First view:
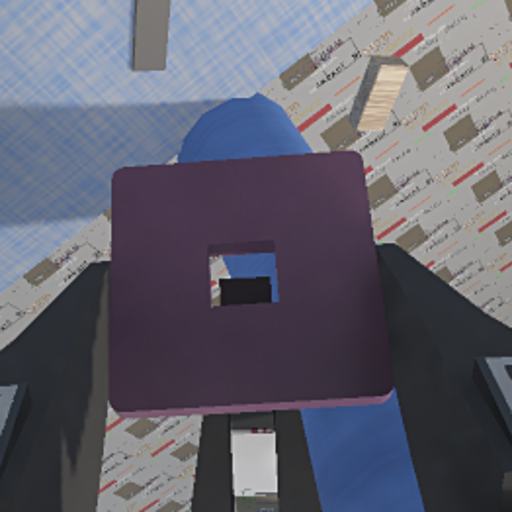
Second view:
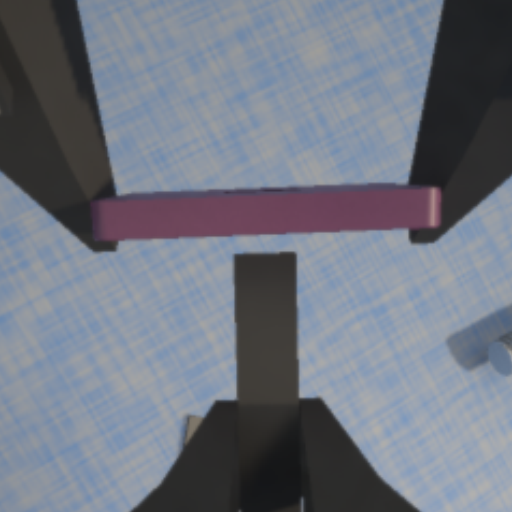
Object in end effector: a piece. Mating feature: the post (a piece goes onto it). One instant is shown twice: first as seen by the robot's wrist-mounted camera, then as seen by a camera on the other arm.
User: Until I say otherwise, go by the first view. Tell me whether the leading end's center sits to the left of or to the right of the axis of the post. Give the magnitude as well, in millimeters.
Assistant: Left, 0.1 mm
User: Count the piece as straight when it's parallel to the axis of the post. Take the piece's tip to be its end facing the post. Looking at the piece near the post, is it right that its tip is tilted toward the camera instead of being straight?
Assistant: No
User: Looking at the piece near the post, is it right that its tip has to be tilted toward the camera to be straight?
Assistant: Yes
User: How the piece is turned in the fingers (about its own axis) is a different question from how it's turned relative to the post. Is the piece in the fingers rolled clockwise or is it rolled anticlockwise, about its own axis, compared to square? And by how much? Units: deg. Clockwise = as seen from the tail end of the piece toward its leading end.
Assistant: 0°
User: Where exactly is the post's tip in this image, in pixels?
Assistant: (245, 299)
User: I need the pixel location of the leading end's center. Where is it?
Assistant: (244, 284)
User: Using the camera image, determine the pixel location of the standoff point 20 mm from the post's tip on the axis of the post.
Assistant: (241, 229)
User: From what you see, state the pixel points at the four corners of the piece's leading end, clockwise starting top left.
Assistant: (117, 182), (358, 164), (392, 403), (114, 420)
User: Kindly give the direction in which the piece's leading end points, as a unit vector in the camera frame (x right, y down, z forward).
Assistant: [0.07, 0.41, 0.91]
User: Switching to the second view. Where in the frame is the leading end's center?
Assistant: (263, 224)
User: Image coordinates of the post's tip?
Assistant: (264, 255)
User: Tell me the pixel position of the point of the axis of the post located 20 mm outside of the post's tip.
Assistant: (261, 122)
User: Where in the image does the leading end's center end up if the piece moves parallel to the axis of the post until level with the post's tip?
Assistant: (264, 255)
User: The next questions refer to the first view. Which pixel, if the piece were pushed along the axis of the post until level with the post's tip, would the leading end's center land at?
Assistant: (245, 299)
